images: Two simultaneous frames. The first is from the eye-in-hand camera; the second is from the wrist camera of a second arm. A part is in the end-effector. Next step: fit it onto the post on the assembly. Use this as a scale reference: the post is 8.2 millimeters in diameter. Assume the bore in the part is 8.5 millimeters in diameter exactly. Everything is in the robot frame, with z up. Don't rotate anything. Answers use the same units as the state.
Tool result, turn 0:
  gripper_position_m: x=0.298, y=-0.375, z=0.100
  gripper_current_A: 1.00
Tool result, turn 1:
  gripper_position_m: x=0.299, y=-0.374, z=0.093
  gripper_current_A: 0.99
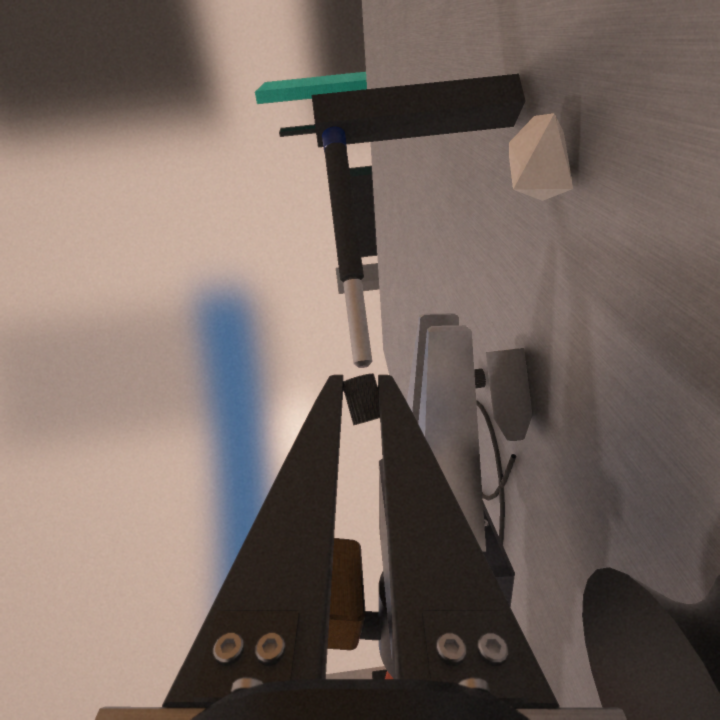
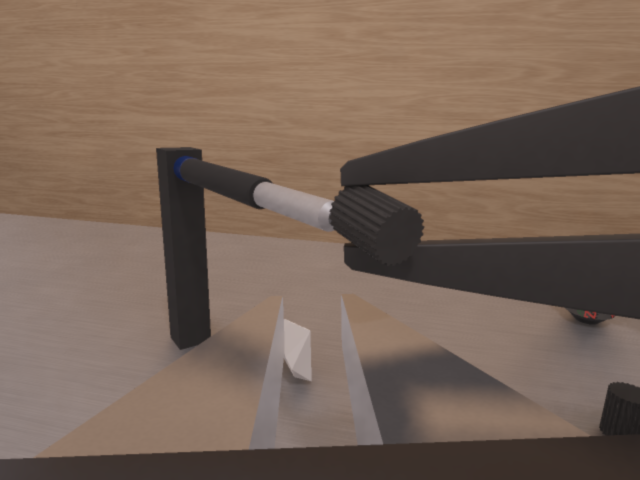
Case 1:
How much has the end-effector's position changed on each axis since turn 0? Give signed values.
x=0.001, y=0.001, z=-0.007
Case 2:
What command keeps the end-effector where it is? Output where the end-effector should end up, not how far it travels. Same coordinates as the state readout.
x=0.299, y=-0.374, z=0.093
